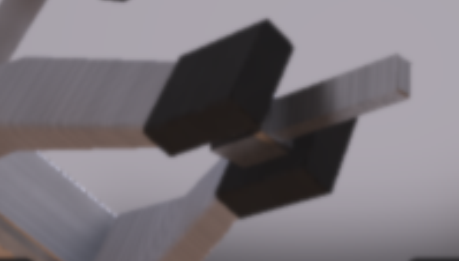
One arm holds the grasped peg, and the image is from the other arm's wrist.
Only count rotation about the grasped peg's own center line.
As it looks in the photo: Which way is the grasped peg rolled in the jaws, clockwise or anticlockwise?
anticlockwise
